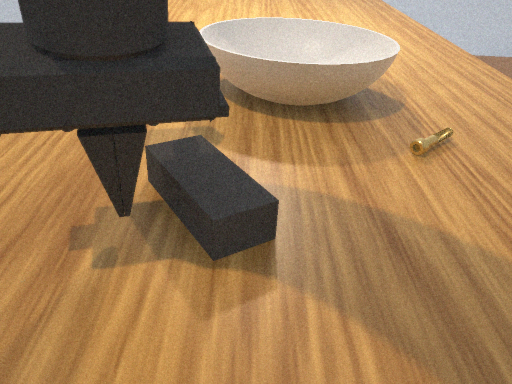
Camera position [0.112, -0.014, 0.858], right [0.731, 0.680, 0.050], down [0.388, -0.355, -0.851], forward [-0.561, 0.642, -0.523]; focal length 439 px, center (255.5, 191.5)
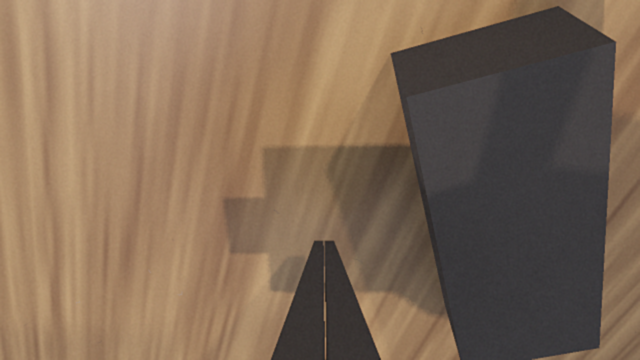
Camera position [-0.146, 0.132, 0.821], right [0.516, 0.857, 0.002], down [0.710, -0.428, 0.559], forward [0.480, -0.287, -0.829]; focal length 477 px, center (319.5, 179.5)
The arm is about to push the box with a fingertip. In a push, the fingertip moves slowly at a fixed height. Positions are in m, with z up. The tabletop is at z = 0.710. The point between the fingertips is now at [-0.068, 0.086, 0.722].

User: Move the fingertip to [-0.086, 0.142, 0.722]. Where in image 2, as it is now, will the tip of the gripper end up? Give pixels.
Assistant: [497, 102]

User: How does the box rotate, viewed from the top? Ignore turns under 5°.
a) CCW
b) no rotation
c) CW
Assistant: c

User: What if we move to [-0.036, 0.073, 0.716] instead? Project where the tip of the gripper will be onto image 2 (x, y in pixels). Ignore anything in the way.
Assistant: [340, 315]

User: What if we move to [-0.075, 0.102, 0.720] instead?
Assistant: [362, 204]
